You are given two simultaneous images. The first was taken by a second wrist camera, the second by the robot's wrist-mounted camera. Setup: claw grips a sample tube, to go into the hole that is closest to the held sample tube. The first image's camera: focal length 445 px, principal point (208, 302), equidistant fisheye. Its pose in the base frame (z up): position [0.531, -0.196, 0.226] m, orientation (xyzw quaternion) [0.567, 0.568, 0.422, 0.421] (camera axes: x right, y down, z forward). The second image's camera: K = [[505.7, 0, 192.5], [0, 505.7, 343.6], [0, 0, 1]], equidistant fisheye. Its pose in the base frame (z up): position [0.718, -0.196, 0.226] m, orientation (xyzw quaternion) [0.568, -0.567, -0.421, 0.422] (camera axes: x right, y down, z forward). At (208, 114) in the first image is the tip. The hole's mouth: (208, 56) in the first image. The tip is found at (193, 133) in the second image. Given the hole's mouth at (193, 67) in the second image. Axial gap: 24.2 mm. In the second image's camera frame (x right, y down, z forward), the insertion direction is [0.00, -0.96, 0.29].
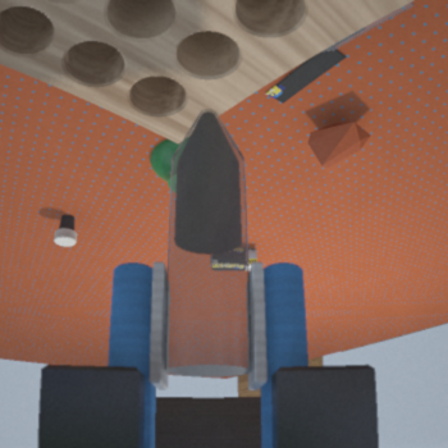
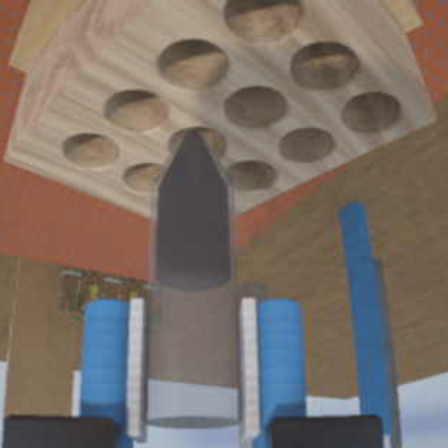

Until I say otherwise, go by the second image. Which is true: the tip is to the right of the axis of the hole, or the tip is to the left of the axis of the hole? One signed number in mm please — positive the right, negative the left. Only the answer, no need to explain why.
0.0
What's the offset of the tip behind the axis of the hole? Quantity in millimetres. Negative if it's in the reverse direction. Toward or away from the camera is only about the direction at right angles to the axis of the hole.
0.1
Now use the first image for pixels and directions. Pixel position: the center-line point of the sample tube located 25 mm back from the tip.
(208, 191)
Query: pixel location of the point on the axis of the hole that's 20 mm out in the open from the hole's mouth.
(208, 103)
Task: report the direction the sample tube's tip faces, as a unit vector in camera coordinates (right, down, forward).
[0.00, -0.96, 0.29]
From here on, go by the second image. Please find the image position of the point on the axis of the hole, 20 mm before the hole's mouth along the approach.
(193, 120)
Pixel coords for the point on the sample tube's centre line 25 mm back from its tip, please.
(193, 221)
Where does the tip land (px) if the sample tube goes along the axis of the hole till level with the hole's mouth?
(193, 67)
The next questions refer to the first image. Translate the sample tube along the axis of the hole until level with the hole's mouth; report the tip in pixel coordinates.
(208, 56)
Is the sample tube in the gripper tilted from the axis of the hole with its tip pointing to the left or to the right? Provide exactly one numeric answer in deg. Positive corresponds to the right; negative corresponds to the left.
0
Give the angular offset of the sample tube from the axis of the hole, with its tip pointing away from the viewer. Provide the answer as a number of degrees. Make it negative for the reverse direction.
0
